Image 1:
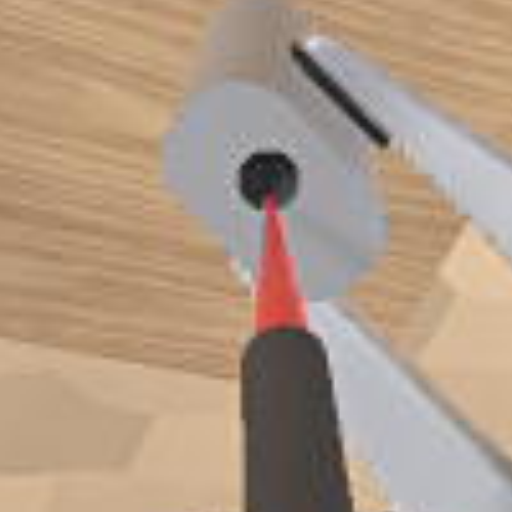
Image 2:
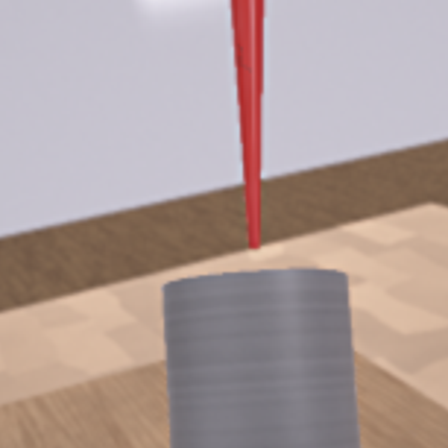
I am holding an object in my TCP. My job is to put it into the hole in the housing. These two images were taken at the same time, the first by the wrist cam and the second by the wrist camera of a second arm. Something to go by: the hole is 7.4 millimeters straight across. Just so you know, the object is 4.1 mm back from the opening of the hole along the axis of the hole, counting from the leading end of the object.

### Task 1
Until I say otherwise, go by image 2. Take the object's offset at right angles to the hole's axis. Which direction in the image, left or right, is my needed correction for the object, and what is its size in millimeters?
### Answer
Right, 0.9 mm

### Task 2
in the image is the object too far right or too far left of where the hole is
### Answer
too far left

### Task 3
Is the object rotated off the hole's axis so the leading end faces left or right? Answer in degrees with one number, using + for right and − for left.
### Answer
-2

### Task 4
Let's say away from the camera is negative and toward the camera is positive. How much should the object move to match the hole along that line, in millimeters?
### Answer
-1.0 mm

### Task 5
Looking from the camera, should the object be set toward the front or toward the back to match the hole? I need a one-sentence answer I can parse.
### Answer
It should be set toward the back.

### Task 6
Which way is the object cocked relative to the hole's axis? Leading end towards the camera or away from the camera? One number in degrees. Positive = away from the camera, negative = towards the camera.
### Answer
2

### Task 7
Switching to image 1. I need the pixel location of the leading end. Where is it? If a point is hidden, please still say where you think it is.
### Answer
(268, 202)

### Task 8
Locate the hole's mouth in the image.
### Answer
(268, 180)

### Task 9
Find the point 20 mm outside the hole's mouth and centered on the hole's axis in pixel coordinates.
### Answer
(263, 233)

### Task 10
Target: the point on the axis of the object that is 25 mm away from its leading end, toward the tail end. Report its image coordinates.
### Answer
(275, 275)

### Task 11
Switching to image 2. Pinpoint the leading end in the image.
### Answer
(254, 249)

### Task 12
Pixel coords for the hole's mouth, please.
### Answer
(265, 290)

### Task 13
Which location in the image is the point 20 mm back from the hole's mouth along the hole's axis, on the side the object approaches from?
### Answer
(253, 99)

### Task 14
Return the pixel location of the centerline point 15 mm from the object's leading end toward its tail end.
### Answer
(250, 103)

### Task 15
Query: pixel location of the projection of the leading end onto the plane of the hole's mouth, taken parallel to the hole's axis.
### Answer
(257, 289)

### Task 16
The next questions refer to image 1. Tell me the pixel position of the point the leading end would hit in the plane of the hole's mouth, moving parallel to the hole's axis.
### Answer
(269, 192)
